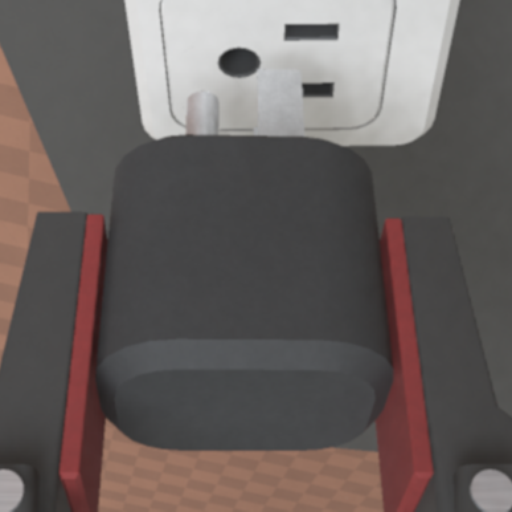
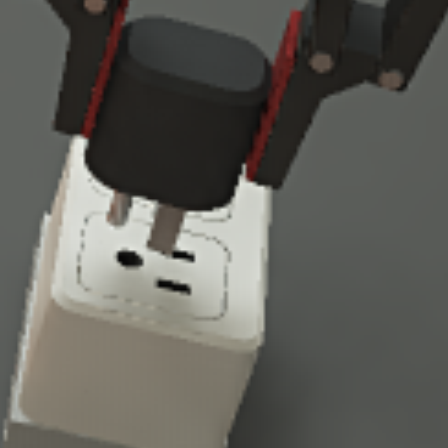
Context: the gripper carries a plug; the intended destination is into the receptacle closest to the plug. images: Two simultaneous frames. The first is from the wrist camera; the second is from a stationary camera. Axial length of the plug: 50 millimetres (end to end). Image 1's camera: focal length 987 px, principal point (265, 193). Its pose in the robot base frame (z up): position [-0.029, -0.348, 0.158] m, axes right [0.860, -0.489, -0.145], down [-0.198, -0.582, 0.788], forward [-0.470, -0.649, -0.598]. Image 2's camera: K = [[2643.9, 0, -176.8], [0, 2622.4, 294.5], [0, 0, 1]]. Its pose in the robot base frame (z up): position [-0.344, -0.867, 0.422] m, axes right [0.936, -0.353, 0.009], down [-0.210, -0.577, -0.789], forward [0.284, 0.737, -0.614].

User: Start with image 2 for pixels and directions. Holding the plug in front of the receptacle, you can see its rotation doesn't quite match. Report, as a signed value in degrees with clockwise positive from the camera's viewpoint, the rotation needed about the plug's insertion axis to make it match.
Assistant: -3 degrees
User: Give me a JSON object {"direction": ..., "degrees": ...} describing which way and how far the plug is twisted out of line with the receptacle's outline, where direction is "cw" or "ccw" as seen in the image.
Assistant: {"direction": "cw", "degrees": 3}
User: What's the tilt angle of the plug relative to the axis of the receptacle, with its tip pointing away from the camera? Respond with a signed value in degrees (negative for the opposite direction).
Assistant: 0
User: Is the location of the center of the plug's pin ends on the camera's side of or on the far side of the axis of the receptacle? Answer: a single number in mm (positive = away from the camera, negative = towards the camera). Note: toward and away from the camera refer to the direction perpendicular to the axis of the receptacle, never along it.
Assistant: 0.0
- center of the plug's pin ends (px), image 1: (242, 100)
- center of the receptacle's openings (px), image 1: (276, 62)
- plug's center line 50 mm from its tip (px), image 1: (244, 411)
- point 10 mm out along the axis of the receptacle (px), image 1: (278, 110)
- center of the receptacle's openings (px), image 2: (153, 265)
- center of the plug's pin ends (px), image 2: (140, 229)
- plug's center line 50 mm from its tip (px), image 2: (196, 53)
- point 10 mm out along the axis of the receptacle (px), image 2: (164, 231)
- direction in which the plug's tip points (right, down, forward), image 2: [-0.17, 0.76, 0.63]
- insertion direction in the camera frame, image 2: [-0.17, 0.76, 0.63]
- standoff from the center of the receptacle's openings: 8.5 mm
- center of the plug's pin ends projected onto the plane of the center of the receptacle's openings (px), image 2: (131, 257)
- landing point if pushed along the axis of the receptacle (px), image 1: (241, 59)
